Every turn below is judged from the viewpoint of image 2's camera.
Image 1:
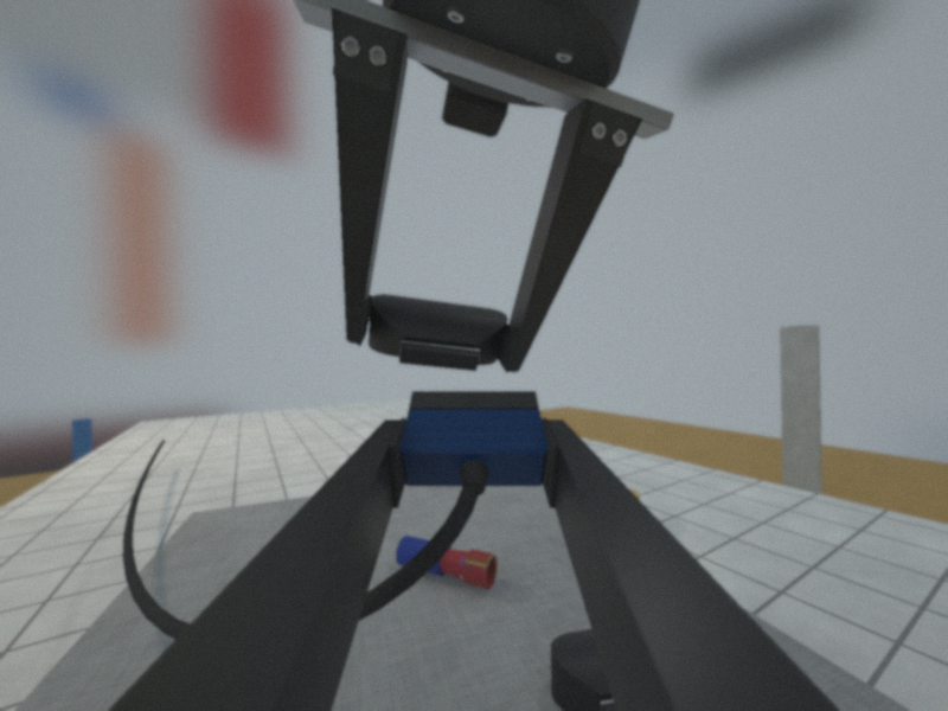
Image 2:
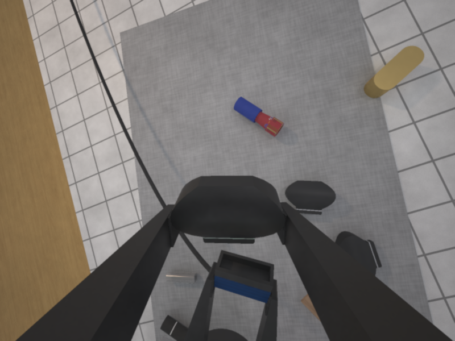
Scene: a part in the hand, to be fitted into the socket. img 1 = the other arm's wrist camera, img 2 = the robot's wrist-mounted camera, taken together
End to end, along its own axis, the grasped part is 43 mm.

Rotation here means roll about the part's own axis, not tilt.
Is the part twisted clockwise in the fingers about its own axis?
yes

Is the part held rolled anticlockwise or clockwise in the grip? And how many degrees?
clockwise, 4 deg
